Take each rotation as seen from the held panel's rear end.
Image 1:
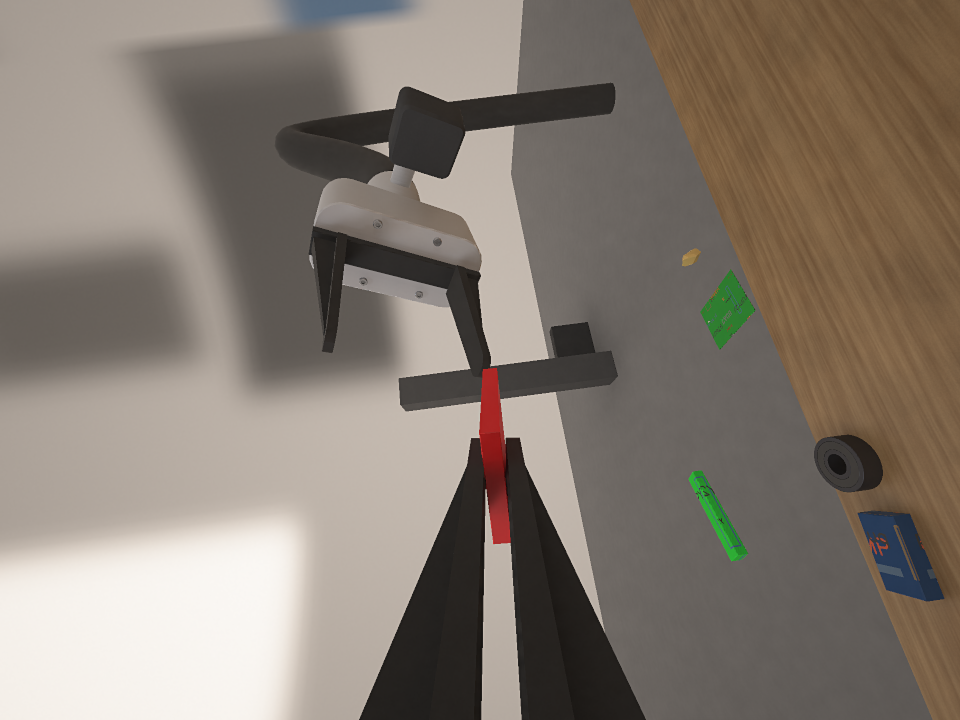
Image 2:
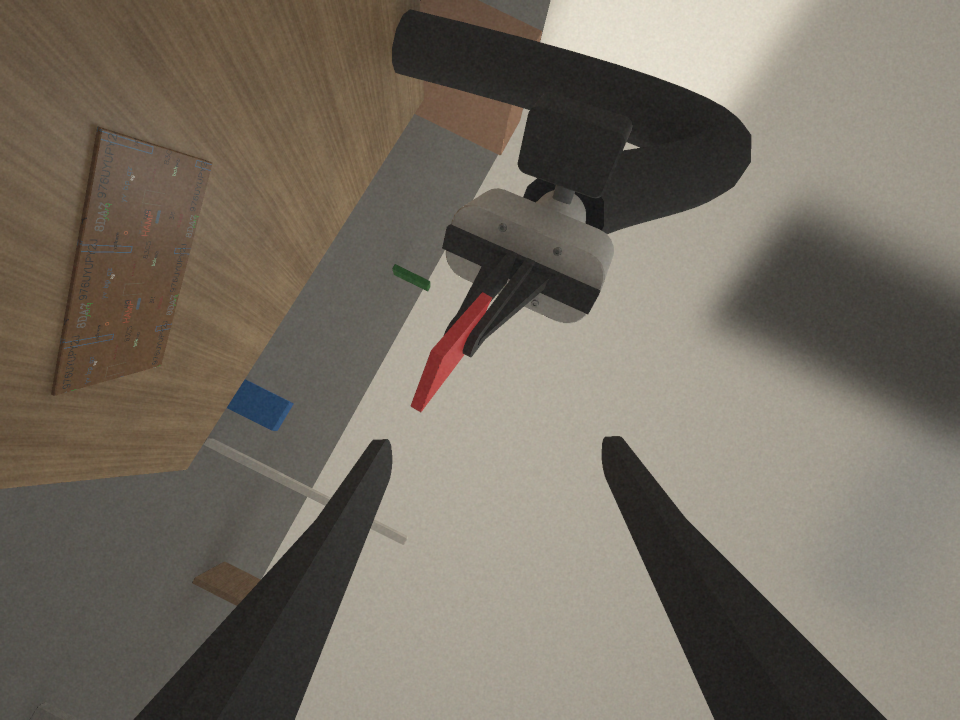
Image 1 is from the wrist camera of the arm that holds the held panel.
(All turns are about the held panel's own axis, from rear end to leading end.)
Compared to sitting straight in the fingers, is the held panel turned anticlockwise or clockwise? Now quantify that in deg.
anticlockwise, 5°

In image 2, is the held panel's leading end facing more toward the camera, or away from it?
toward
